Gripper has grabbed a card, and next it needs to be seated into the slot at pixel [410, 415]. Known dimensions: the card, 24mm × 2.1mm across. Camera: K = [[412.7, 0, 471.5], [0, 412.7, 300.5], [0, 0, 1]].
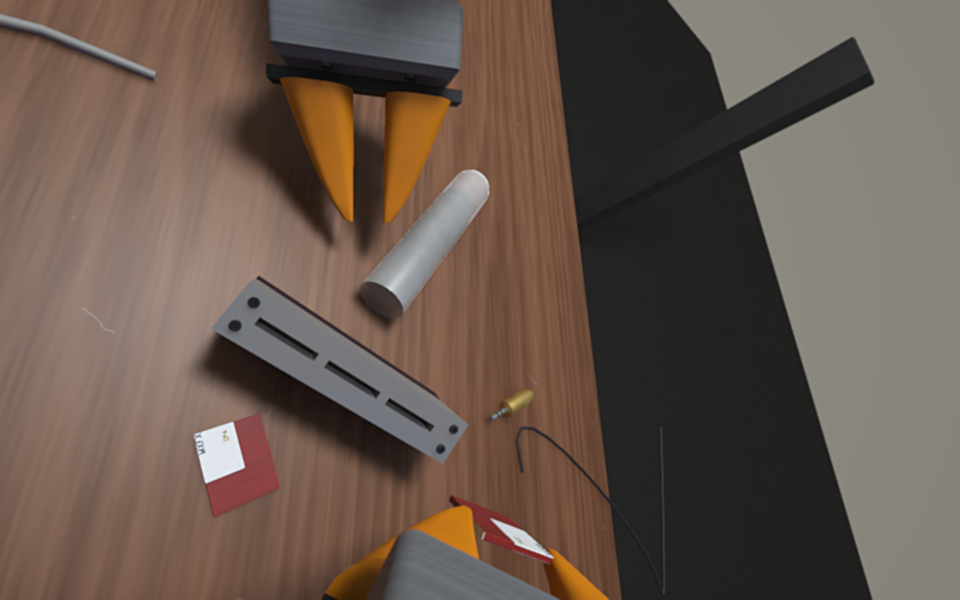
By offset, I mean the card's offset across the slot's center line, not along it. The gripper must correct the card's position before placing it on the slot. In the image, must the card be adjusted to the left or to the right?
To the left
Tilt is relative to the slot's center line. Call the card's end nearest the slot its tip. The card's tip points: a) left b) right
b
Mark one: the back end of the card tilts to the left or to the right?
left
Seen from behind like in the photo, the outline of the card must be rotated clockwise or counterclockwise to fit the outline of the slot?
clockwise
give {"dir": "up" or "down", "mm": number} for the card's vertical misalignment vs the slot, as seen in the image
{"dir": "down", "mm": 22}
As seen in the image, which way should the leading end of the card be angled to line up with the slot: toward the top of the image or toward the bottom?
top
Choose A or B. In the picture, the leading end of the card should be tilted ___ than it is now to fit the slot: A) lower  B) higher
B
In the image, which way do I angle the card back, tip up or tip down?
Tip up
